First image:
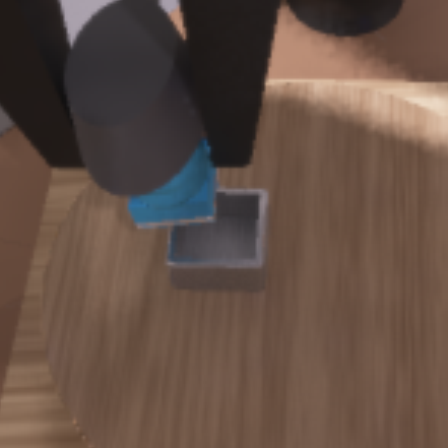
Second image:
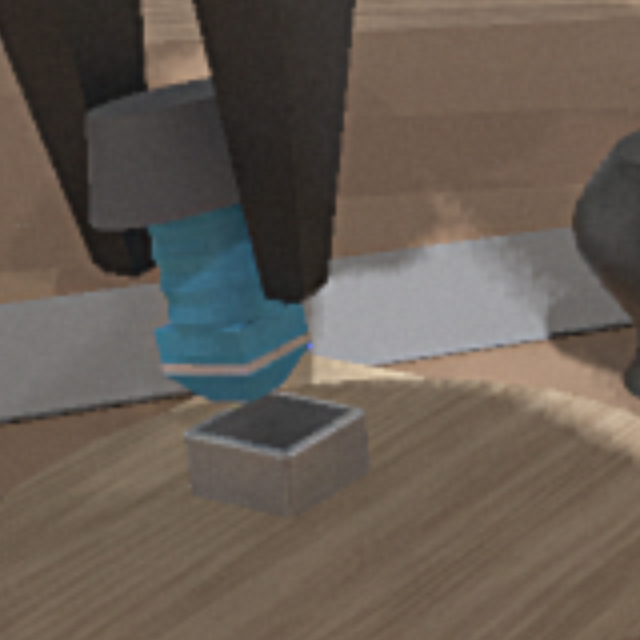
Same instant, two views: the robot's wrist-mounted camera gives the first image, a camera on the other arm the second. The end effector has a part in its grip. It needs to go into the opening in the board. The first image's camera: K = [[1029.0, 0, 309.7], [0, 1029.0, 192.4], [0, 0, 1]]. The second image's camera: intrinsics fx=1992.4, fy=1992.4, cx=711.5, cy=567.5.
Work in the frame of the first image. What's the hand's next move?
Swing the part's rear end 8.1° to the right and 2.7° nearer to the camera, pivoting on its tip. Roll it 2.4° clockwise, as seen from its rear end. Move the part 5.1 mm to the right and 3.1 mm nearer to the camera. Then push it straight in.
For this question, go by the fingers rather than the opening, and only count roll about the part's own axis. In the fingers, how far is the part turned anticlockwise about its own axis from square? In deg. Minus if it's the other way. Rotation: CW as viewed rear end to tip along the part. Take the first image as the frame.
-0.1
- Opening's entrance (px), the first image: (217,225)
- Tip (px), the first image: (185,209)
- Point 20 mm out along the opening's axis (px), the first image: (207,156)
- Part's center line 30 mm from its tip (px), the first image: (137,96)
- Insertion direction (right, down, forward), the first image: [0.01, 0.58, 0.81]
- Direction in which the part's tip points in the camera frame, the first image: [0.16, 0.59, 0.79]
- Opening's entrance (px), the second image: (275,420)
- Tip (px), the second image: (246,393)
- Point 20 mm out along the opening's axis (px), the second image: (257,271)
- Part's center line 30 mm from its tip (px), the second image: (192,163)
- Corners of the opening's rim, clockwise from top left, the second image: (195,430), (265,392), (353,410), (285,450)
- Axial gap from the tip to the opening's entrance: 2.1 mm
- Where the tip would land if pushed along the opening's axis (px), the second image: (248,407)
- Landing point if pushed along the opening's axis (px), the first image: (187,215)
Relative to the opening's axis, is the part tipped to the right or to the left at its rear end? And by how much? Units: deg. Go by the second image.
Left, 5.9°
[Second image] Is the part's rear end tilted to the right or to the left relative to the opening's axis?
Left
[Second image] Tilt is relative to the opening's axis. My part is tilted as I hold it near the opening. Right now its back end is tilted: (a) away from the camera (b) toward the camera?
a
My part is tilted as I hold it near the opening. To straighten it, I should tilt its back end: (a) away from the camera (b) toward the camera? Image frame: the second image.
b
